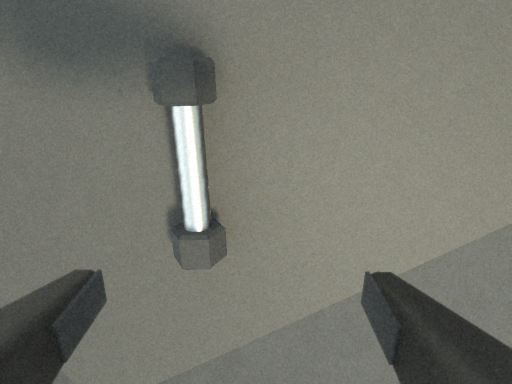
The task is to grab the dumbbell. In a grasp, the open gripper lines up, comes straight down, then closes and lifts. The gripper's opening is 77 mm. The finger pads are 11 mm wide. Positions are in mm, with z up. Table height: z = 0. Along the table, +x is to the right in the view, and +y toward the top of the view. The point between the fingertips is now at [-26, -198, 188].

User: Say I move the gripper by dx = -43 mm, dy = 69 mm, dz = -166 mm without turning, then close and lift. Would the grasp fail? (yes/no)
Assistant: yes

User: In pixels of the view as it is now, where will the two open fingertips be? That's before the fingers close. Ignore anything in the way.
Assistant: [131, 61] and [240, 62]

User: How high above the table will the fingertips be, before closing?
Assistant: 23 mm
